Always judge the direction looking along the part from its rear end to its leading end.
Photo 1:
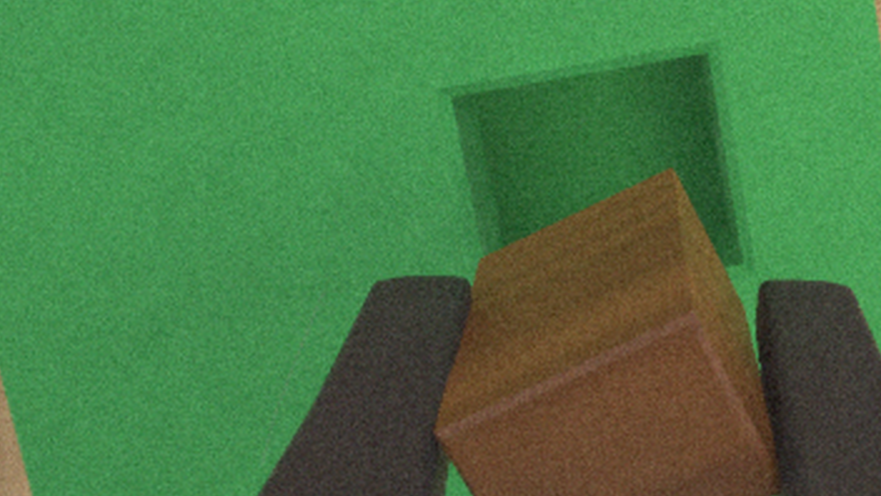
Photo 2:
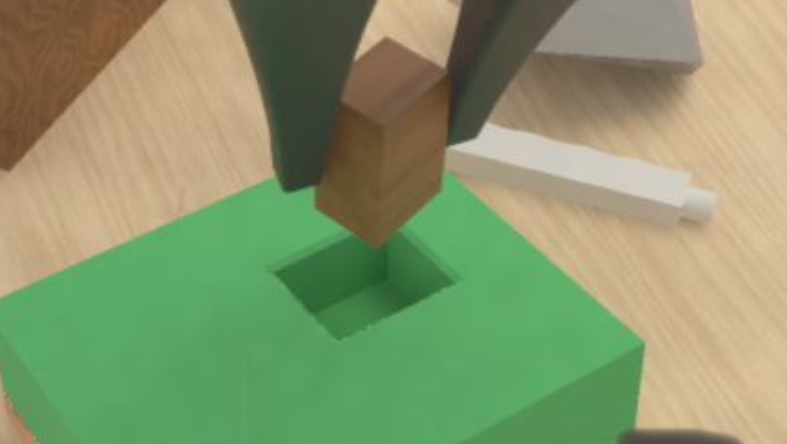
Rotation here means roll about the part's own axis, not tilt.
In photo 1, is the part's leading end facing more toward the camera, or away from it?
away
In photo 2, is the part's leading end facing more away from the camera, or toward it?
away
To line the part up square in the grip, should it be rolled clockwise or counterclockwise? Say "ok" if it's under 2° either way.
clockwise
